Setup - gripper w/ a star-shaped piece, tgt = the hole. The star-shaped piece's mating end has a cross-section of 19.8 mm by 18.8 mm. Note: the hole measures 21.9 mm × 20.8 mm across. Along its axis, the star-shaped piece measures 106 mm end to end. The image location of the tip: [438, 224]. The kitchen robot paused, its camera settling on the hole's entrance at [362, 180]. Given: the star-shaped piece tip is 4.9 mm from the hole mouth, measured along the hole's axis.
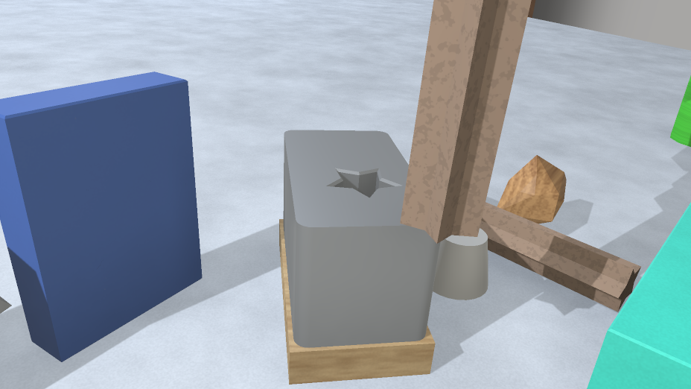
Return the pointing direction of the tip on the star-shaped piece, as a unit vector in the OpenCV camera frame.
[-0.10, 0.89, 0.44]
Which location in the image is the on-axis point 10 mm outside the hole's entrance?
[365, 151]
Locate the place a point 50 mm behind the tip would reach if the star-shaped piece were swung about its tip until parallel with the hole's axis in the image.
[470, 23]
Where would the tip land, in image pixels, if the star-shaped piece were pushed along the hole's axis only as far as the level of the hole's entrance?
[436, 240]
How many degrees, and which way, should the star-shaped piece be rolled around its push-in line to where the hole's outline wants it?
20° counterclockwise.
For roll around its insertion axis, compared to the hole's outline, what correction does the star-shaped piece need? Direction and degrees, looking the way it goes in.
Counterclockwise 20°
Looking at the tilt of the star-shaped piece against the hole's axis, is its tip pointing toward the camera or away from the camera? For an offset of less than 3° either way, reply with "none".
none
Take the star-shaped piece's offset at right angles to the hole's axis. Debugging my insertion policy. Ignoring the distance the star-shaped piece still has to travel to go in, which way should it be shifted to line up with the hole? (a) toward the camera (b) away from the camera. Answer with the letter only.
b
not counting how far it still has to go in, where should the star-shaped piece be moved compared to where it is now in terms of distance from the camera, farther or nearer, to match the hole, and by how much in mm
farther, 34 mm
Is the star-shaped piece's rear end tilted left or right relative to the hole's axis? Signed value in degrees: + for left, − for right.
-2
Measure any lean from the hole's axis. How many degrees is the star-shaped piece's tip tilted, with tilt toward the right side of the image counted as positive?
-2°
